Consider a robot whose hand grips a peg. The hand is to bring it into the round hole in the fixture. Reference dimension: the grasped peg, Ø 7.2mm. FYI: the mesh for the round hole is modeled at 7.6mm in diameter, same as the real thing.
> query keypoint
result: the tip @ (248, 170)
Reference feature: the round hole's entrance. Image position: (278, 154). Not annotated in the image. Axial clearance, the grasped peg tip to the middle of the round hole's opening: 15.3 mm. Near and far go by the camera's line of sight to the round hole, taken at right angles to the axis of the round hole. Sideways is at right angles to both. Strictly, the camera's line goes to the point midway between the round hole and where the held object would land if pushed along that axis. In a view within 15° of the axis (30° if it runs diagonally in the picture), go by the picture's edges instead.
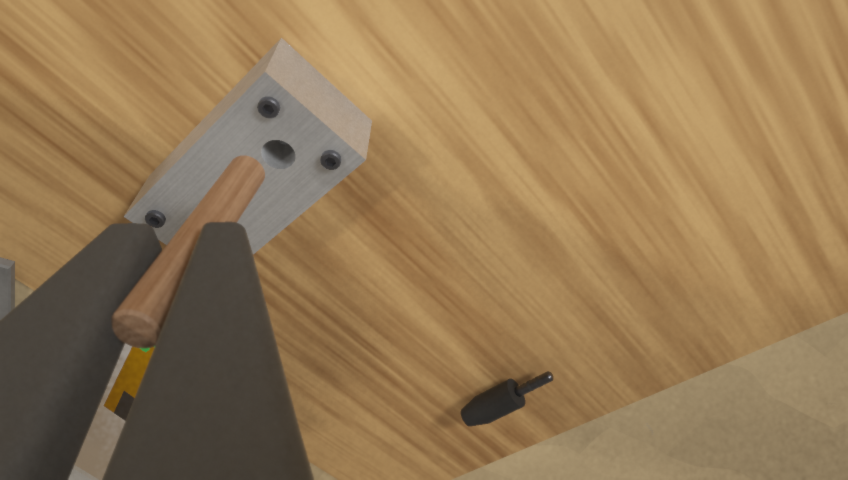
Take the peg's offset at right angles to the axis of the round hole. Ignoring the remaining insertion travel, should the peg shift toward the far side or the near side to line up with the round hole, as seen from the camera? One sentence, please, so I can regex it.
It should shift toward the far side.
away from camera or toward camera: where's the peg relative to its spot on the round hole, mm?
toward camera, 3.9 mm
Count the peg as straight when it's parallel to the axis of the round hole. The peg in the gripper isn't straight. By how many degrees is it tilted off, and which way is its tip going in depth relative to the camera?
1.6°, tip away from the camera
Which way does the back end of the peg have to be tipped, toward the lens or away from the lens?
Away from the lens
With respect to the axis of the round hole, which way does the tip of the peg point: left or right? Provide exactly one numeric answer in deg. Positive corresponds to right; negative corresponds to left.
6.9
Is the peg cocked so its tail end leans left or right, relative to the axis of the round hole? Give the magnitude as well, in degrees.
left, 6.9 degrees
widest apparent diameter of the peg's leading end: 32 px
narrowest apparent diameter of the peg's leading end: 25 px
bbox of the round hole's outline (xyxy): [261, 139, 295, 169]
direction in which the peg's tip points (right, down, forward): [0.11, -0.56, 0.82]
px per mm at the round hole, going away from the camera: 3.7
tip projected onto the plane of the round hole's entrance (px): (263, 132)
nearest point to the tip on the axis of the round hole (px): (264, 193)
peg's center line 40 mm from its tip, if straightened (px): (188, 314)
